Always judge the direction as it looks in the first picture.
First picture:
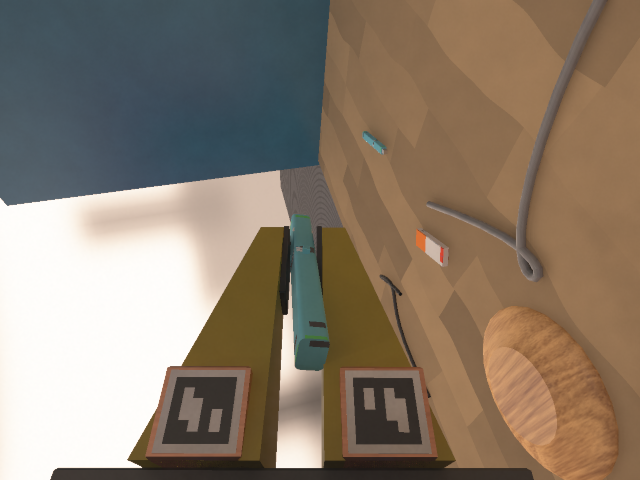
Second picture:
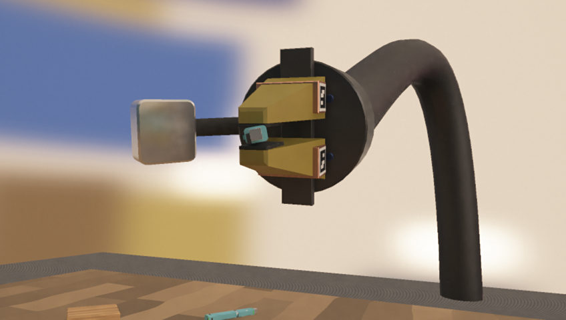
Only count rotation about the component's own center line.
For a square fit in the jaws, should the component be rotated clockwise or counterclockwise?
counterclockwise
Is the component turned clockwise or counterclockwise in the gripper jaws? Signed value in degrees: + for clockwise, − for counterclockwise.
9
